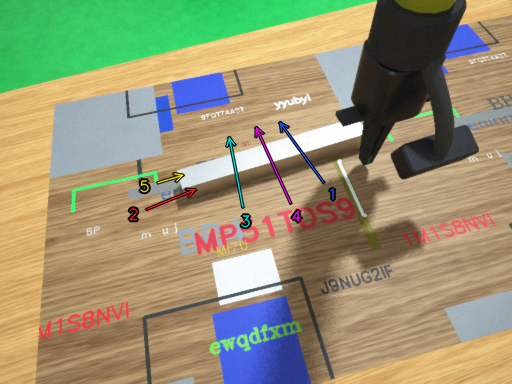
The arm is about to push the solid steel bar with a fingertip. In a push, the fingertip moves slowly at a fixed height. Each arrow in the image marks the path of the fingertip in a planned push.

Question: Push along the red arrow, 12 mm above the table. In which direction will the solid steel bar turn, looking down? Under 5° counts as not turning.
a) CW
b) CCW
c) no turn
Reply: c
